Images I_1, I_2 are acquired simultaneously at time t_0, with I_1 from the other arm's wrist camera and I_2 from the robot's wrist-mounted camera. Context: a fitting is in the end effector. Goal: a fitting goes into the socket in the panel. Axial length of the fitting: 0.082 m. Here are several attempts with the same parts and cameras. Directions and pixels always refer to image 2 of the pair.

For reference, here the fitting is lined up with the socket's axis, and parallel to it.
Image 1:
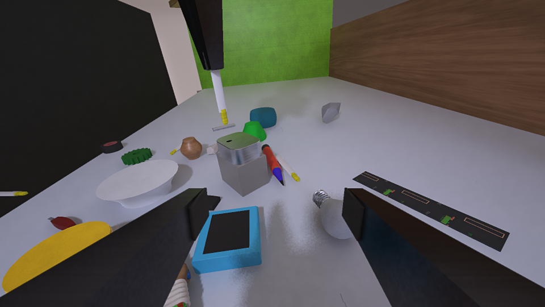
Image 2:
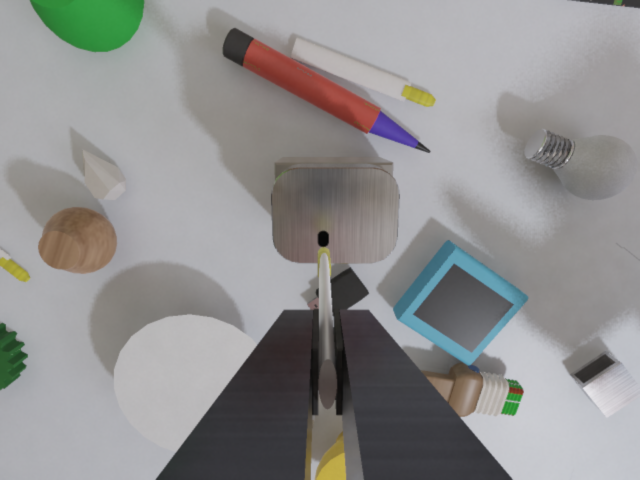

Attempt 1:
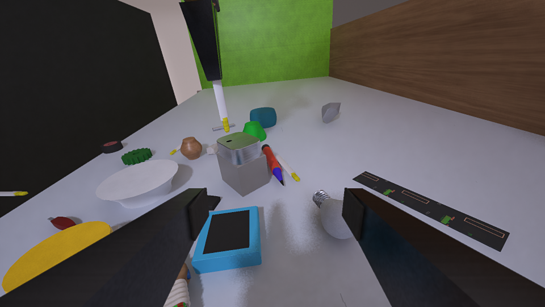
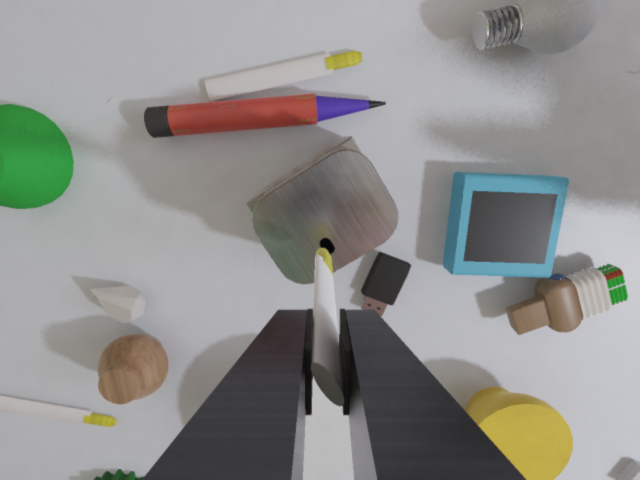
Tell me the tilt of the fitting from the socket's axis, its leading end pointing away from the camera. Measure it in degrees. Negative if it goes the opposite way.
-1

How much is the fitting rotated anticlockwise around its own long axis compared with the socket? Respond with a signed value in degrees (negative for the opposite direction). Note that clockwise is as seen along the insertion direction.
-1

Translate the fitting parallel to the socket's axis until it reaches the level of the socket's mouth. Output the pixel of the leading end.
(322, 246)

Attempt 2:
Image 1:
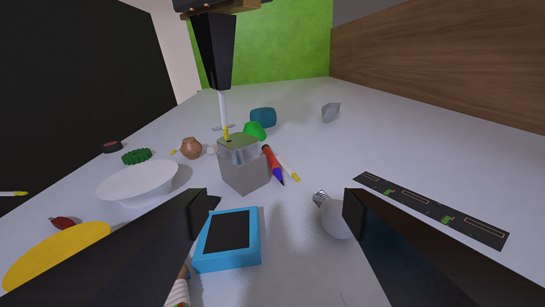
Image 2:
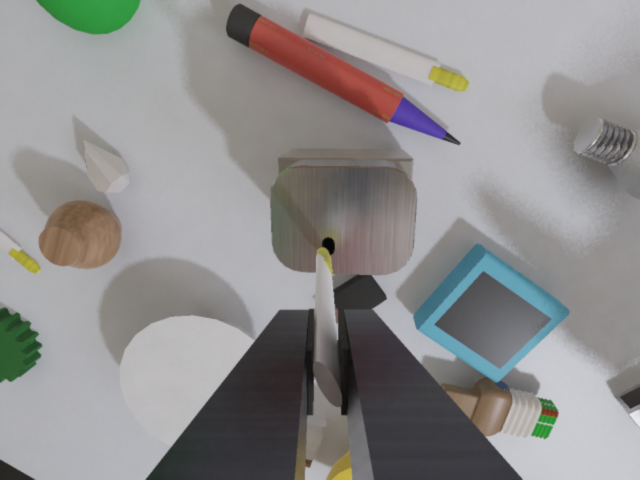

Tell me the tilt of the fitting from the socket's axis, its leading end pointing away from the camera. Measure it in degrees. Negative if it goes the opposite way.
4

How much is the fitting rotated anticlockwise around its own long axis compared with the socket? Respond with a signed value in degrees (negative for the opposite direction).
25

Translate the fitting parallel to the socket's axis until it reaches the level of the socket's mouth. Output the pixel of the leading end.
(324, 251)

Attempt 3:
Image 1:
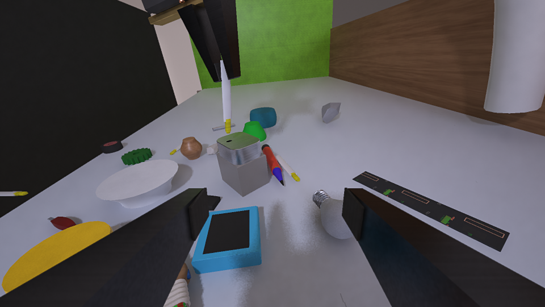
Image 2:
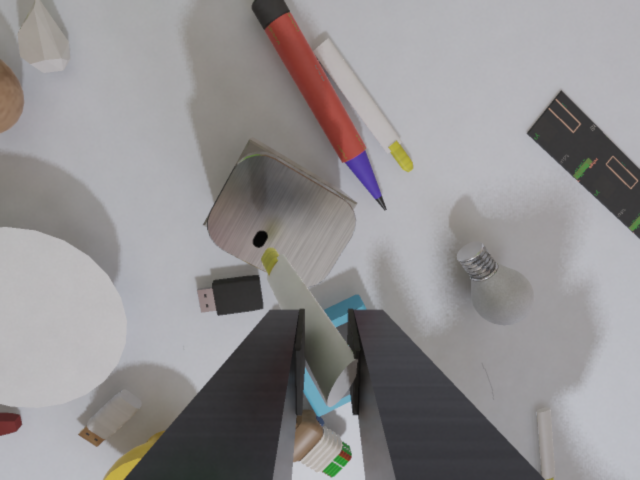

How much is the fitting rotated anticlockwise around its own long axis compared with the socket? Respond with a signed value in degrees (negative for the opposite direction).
-1

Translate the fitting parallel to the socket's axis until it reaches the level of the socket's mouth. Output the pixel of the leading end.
(267, 244)
